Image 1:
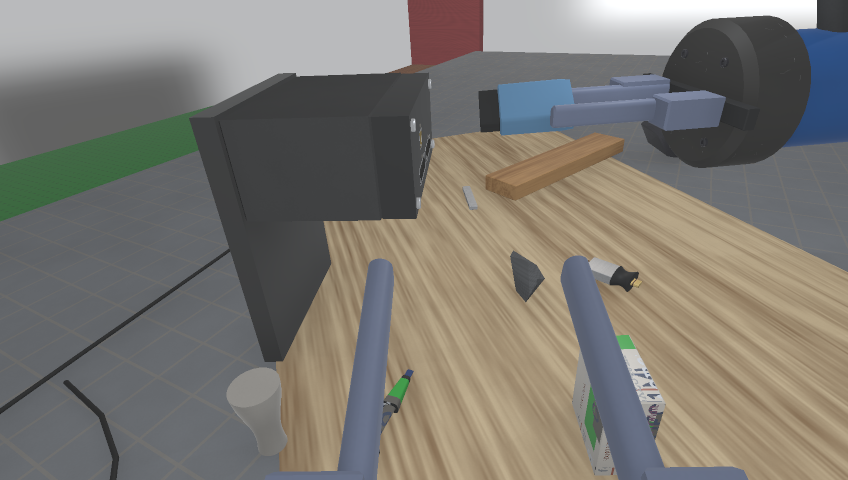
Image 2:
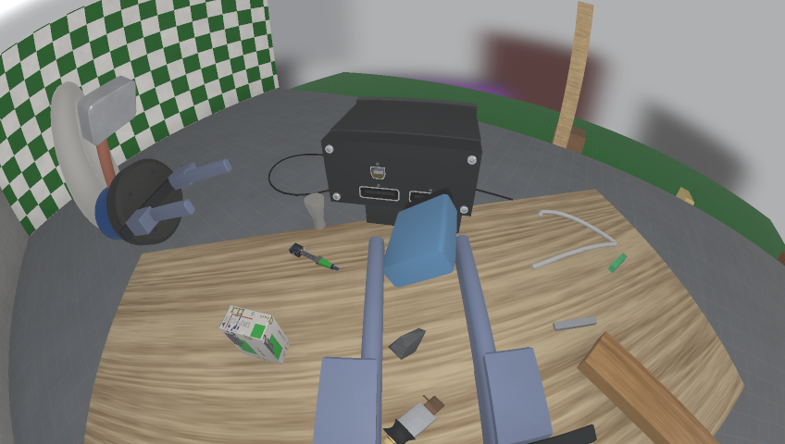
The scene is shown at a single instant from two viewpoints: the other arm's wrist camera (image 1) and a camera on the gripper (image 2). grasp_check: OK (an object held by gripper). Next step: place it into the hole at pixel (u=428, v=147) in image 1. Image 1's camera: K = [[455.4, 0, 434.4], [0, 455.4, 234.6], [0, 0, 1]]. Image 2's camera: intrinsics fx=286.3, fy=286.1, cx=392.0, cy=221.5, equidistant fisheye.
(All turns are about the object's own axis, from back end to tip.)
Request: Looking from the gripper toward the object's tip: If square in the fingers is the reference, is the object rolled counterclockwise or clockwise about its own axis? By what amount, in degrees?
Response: 31° counterclockwise
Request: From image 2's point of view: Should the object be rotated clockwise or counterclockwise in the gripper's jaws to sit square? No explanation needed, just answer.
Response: Clockwise
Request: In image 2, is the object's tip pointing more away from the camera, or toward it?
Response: Away
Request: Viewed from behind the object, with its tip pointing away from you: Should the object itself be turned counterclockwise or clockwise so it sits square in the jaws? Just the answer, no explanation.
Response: Clockwise
